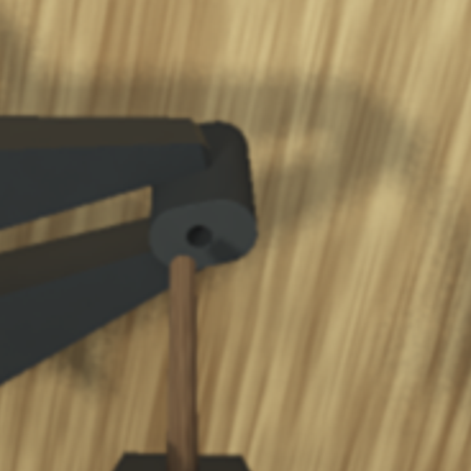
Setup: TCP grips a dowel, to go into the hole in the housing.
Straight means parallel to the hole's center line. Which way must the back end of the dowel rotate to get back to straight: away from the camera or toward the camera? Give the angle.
Toward the camera, 4°
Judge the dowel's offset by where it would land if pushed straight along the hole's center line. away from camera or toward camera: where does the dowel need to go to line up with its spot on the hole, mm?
away from camera, 2.7 mm
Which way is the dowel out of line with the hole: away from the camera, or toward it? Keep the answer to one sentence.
It is out of line toward the camera.
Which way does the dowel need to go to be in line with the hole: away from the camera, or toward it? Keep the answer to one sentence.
It needs to go away from the camera.
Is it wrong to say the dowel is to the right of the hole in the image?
Yes
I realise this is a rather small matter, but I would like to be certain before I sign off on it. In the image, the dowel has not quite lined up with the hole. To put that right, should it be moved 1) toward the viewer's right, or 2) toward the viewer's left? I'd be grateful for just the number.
1
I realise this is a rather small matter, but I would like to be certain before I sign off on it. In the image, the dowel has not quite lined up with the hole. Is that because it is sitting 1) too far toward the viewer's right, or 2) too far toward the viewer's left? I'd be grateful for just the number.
2
